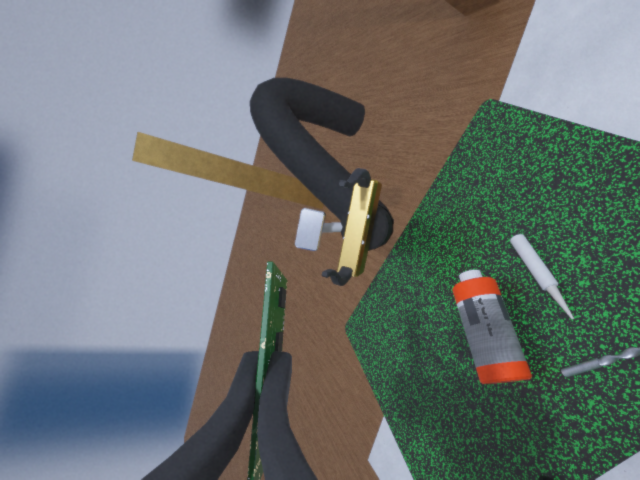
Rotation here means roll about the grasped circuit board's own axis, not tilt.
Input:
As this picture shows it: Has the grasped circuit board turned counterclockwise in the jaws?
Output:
no

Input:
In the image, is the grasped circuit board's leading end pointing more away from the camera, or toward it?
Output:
away
